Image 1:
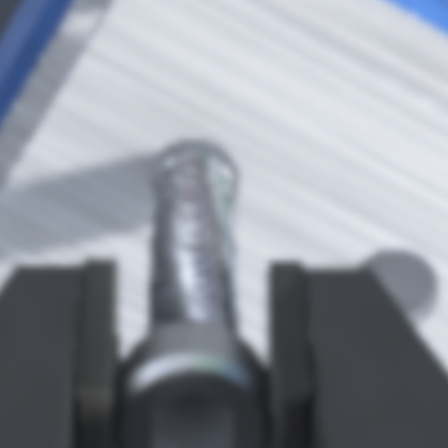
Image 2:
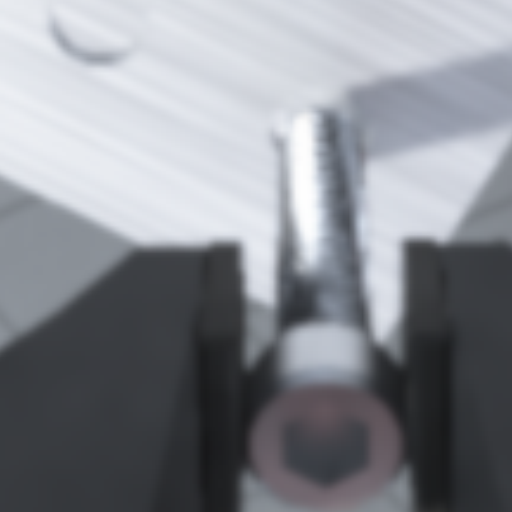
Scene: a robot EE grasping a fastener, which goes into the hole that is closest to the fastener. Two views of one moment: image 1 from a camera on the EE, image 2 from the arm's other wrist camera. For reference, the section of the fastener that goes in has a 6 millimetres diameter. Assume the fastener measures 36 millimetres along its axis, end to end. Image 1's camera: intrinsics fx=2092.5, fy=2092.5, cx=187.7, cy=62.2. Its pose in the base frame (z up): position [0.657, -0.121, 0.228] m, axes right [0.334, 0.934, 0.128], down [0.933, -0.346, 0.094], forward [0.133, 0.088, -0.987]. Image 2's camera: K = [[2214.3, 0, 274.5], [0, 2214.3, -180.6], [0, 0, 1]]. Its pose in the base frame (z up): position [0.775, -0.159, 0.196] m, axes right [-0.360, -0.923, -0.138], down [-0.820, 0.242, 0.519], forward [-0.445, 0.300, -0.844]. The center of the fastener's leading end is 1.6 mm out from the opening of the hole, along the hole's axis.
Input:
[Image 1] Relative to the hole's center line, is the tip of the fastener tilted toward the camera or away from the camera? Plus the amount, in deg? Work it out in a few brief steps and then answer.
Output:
If it were straight, the fastener would be seen about 22° from end-on
It's seen about 22° from end-on
Its rear end leans 22 - 22 = 0°
Answer: 0°
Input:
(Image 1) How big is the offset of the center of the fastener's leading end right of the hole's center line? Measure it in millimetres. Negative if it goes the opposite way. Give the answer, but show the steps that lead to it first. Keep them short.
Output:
Tip at (193, 188), hole at (193, 182)
Gap along the axis ≈ 1.6 mm
Pushed straight in, it lands at (193, 180)
Its miss has a component of 0.8 px right
Scale that way ≈ 13.48 px/mm
Offset = 0.8 / 13.48 = 0.1 mm
Answer: 0.1
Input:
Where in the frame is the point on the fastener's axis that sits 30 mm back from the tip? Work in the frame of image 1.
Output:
(192, 378)
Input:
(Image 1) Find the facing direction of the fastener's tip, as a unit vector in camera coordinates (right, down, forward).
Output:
[0.00, -0.32, 0.95]
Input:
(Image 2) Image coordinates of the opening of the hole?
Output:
(321, 131)
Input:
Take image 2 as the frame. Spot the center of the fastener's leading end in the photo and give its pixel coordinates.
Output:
(320, 143)
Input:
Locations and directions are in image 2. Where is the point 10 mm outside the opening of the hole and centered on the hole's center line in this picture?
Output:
(322, 199)
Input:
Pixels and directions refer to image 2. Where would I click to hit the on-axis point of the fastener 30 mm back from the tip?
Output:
(324, 381)
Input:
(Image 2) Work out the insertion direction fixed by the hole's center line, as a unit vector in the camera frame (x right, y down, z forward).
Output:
[0.01, -0.31, 0.95]
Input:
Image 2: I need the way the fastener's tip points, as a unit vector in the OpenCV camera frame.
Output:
[0.01, -0.31, 0.95]
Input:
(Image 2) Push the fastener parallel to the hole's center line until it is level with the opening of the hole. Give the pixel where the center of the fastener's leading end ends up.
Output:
(320, 133)
